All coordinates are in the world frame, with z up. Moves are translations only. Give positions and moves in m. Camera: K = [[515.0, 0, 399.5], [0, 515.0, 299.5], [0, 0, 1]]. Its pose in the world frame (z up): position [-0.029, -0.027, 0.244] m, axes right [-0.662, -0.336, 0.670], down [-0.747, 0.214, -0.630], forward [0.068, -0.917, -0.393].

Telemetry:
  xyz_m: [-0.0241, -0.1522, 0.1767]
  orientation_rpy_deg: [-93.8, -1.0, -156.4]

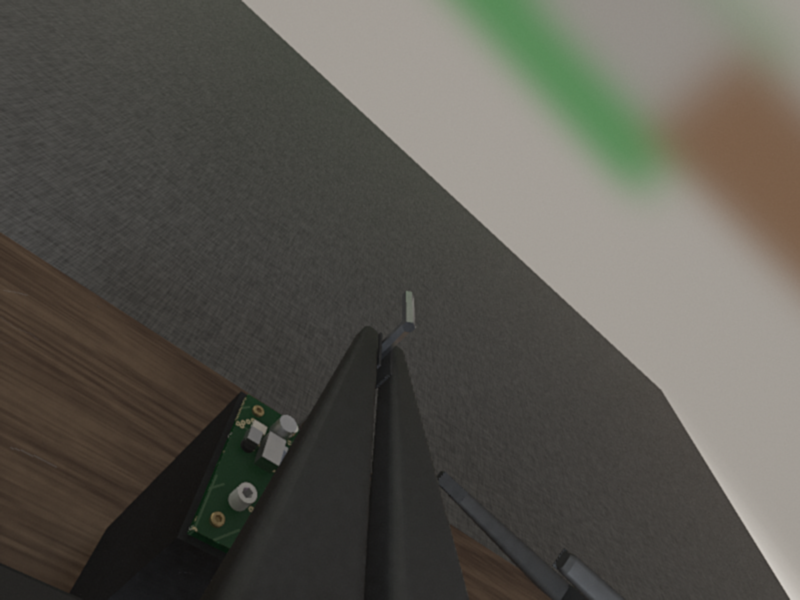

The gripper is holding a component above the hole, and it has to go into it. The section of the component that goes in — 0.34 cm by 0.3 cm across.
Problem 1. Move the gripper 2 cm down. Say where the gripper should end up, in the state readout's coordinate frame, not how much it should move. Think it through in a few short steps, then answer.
Now at [-0.0241, -0.1522, 0.1767]
Move by [0.0000, 0.0000, -0.0200]
x: -0.0241 + 0.0000 = -0.0241
y: -0.1522 + 0.0000 = -0.1522
z: 0.1767 - 0.0200 = 0.1567
Final answer: [-0.0241, -0.1522, 0.1567]
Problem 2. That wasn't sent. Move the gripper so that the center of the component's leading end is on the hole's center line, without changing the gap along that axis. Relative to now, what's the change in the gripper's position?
[-0.0034, 0.0069, 0.0000]
